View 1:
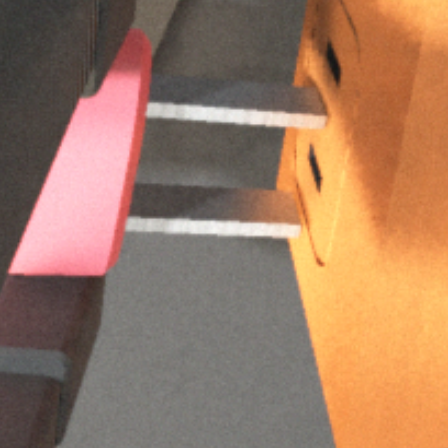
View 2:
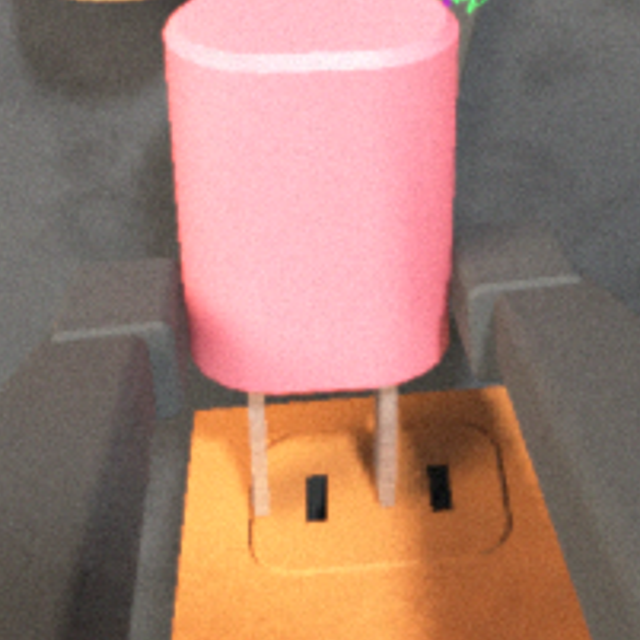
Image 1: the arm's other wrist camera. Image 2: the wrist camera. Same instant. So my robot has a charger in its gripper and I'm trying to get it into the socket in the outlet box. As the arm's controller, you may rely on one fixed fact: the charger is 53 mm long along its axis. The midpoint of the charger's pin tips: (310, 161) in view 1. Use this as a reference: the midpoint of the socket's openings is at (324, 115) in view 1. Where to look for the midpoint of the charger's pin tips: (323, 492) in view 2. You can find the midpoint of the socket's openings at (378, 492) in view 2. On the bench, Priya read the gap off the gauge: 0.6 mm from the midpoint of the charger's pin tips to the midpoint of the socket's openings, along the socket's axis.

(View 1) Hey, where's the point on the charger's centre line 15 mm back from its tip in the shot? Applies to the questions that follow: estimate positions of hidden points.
(169, 152)
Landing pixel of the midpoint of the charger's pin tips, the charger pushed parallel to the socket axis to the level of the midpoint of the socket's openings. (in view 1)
(315, 161)
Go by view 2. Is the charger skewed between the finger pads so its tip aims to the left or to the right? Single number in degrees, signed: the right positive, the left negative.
-4.0
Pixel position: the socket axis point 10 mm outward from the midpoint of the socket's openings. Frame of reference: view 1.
(229, 114)
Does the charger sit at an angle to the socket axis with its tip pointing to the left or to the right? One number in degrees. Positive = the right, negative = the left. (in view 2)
-3.8
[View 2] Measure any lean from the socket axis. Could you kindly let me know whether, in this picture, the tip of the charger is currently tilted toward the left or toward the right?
The tip is tilted toward the left.
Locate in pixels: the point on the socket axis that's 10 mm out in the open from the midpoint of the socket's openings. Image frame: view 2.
(372, 417)
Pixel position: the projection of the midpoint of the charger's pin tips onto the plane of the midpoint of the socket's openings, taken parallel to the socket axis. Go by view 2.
(323, 497)
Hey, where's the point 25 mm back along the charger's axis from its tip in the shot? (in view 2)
(318, 291)
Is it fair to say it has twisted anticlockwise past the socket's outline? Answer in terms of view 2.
Yes
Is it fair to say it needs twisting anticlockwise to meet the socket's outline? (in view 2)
No
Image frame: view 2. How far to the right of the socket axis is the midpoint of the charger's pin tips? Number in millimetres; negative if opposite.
-5.6
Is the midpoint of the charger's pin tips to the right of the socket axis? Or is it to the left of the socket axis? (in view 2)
Left
